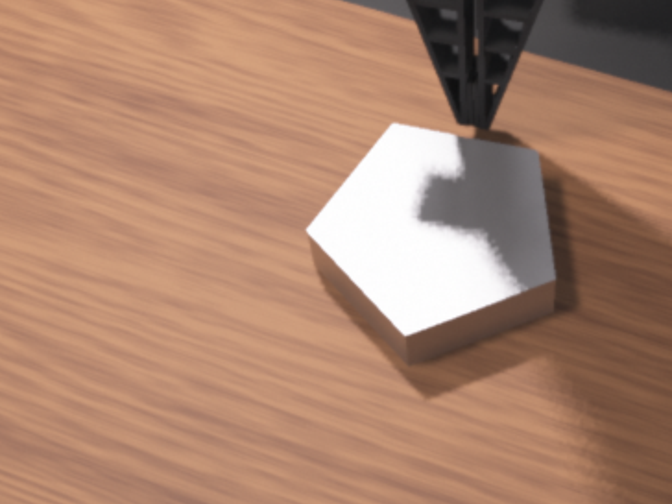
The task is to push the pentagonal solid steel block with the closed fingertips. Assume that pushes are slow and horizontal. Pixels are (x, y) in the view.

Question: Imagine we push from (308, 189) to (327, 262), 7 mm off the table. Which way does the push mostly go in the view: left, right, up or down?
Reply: down

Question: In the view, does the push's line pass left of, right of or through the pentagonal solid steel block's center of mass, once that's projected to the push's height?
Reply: Left of it

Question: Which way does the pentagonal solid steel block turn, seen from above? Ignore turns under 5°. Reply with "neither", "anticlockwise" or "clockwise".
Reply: anticlockwise
